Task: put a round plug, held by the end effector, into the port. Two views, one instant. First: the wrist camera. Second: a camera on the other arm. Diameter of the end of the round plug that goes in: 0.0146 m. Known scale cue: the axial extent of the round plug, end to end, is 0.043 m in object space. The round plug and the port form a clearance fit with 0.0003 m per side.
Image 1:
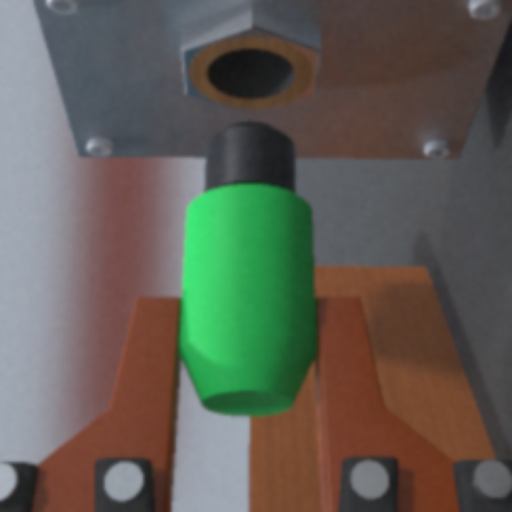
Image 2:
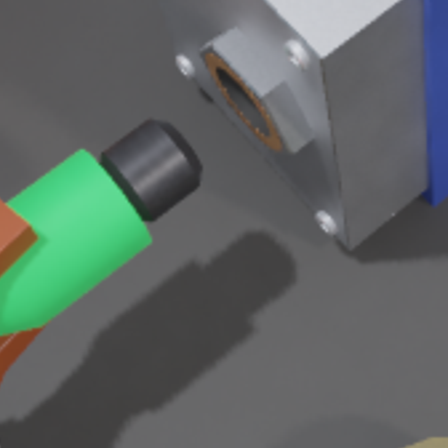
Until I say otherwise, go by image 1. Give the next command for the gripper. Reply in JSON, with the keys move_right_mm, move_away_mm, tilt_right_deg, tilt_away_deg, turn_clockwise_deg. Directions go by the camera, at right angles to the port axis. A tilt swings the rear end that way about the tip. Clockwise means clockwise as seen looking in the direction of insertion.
{"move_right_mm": -0.1, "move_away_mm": -0.2, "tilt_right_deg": 0, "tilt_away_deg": 0, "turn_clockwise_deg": 0}
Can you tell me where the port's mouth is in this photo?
(250, 74)
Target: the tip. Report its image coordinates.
(250, 137)
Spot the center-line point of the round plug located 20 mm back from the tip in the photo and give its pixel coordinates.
(249, 250)
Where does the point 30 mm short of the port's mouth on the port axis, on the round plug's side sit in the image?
(249, 234)
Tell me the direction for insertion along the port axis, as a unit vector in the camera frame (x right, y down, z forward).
[-0.01, -0.82, 0.57]
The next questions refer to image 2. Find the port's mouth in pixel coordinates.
(243, 102)
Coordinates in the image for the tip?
(184, 145)
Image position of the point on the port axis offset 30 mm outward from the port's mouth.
(99, 209)
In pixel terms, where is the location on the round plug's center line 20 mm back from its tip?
(86, 218)
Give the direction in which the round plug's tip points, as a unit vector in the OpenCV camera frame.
[0.74, -0.56, 0.36]
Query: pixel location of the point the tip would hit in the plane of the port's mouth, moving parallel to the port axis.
(242, 101)
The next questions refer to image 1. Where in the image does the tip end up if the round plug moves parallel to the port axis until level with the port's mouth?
(251, 75)
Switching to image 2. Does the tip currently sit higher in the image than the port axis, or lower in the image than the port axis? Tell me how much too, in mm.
0.2 mm higher
